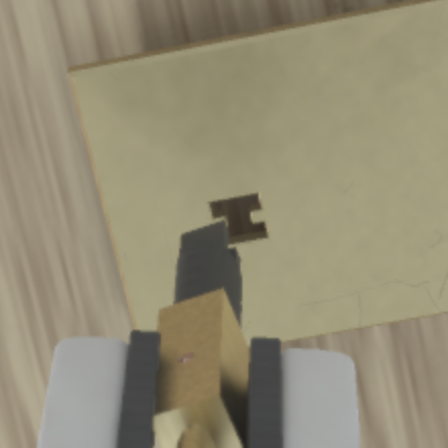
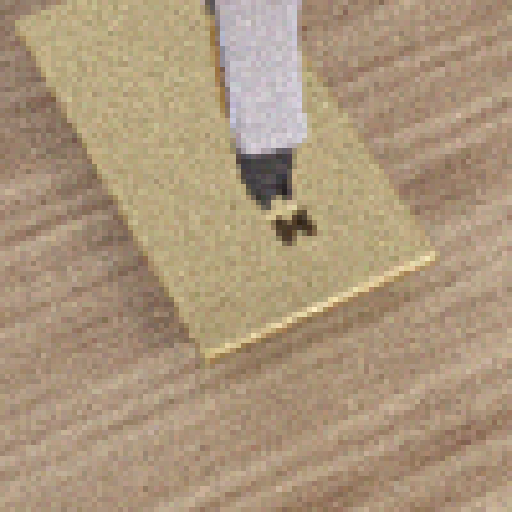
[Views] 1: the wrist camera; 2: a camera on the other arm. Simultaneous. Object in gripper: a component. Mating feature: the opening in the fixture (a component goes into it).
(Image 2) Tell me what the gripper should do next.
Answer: Roll the component 8° clockwise, as seen from its tail end. Move the component 2.5 mm to the right and 2.7 mm further from the camera. Then guide it straight in.
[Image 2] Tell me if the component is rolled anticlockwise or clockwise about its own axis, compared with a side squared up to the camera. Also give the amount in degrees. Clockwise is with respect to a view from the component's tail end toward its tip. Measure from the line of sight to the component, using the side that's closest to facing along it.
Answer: Can't tell exactly from this view: somewhere between 0° and 44° anticlockwise. A closer look or another angle would help.
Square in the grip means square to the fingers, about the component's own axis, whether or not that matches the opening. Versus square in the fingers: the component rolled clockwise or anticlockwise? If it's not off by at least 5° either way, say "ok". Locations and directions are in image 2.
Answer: anticlockwise
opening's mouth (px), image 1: x=238, y=221
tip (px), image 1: x=210, y=245
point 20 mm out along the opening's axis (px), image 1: x=236, y=336
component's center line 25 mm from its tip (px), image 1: x=202, y=407
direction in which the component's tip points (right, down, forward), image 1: [0.04, -0.29, 0.96]
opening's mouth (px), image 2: x=294, y=225
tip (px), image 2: x=269, y=194
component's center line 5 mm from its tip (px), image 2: x=266, y=168
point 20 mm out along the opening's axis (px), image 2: x=284, y=118
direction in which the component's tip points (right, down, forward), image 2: [0.00, 0.51, 0.86]
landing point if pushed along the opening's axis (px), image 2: x=274, y=245
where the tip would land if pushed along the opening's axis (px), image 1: x=213, y=192
